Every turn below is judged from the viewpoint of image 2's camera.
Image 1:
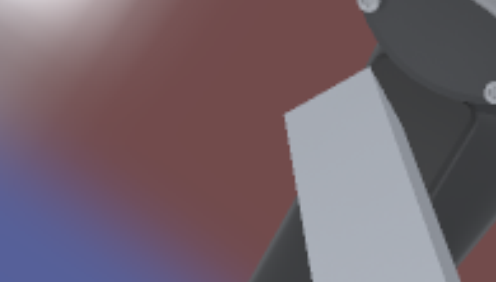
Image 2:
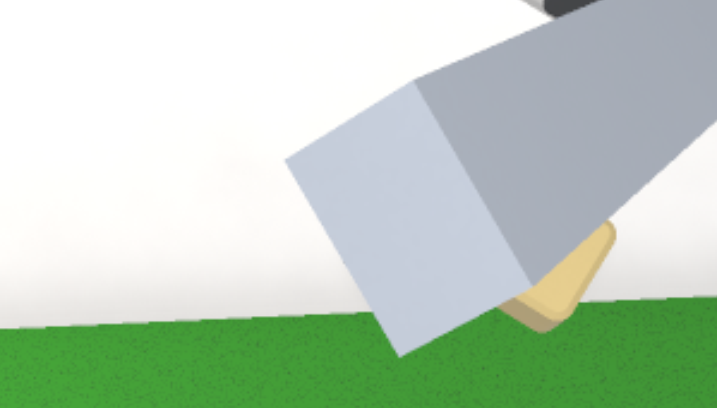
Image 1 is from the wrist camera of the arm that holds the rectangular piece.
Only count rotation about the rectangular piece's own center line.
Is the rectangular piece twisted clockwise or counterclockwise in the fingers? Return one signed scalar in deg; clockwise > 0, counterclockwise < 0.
27
